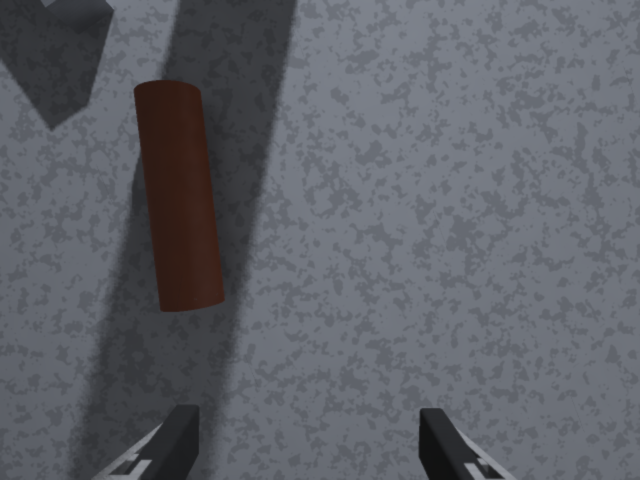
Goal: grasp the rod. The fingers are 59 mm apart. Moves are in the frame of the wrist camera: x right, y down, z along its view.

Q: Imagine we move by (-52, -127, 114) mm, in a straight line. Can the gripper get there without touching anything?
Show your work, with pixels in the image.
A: Path of the gripper's tip: (309, 431) to (224, 110)
Height above the table: 148 mm to 29 mm
After 165 mm, a finger hits the rod at (163, 131).
Answer: No.
